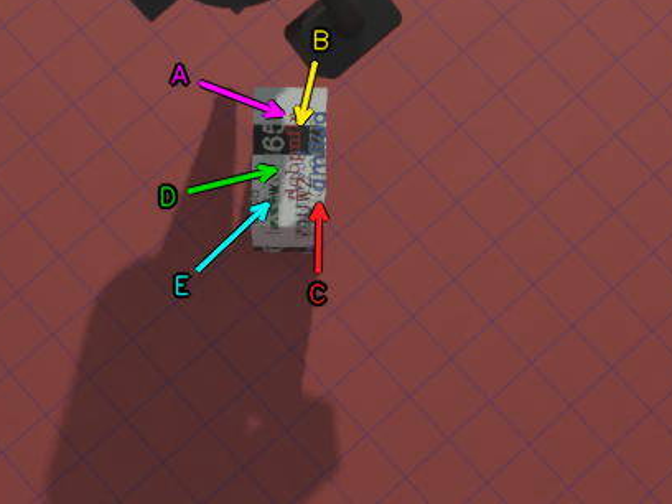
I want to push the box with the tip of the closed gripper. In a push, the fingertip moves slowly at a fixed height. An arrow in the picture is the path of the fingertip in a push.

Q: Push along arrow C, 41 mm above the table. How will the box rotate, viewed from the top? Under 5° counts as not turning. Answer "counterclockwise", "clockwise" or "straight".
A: counterclockwise
